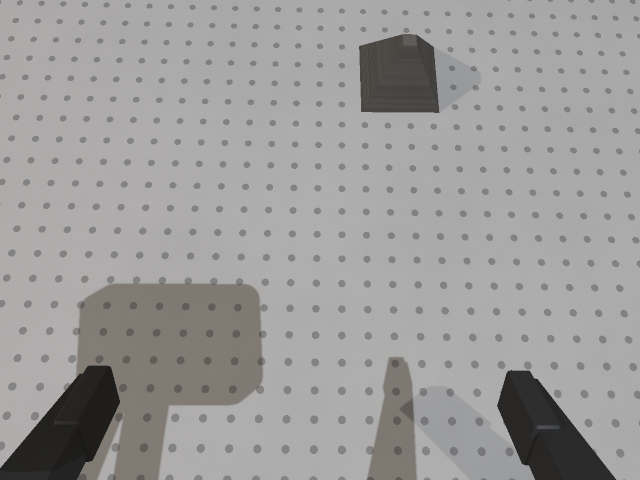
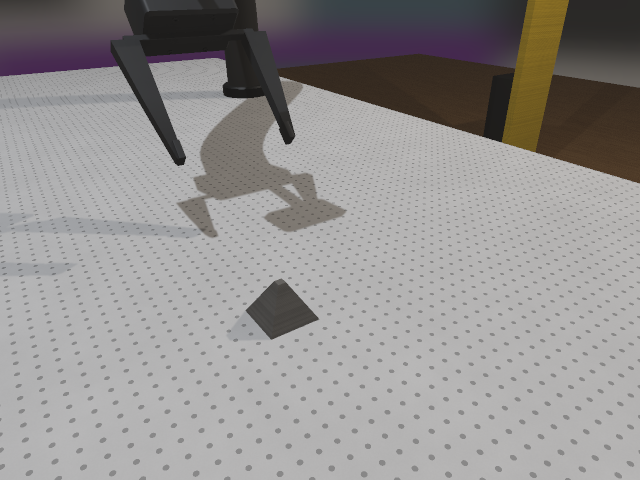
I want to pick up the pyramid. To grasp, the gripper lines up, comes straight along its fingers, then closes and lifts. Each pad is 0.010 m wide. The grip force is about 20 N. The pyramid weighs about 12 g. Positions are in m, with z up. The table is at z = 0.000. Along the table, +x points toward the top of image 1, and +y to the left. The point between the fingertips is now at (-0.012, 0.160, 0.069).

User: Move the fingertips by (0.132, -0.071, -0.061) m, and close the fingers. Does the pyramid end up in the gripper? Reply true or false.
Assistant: false

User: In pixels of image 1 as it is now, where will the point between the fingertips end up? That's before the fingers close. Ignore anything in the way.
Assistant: (468, 79)

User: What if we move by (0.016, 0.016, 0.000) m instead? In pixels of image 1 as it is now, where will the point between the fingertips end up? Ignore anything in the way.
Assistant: (248, 321)

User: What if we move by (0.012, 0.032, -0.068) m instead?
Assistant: (229, 349)

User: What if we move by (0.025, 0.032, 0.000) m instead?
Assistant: (187, 285)

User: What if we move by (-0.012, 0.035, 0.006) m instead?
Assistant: (153, 443)

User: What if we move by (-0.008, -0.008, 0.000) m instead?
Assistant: (342, 420)

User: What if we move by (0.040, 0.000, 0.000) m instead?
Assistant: (311, 230)

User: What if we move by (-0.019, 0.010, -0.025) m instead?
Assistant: (275, 453)
